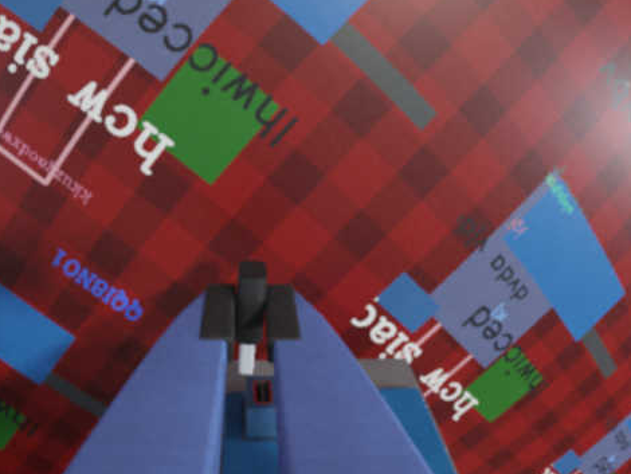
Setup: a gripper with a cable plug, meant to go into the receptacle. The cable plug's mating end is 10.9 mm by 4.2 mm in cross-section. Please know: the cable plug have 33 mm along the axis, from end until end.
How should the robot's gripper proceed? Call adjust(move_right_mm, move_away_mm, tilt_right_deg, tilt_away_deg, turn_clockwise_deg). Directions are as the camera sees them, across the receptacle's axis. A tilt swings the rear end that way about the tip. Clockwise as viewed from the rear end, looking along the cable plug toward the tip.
adjust(5.8, -0.3, -3, -2, -1)
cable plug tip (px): [245, 364]
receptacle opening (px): [262, 391]
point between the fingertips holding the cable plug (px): [250, 295]
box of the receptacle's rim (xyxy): [255, 380, 270, 402]
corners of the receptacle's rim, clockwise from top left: [255, 380], [268, 380], [270, 402], [256, 402]
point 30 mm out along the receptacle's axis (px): [265, 313]
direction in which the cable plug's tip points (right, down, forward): [-0.06, 0.90, 0.44]
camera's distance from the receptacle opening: 16.0 cm
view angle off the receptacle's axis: 50 degrees
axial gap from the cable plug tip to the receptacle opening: 11 mm
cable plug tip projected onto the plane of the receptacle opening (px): [245, 390]
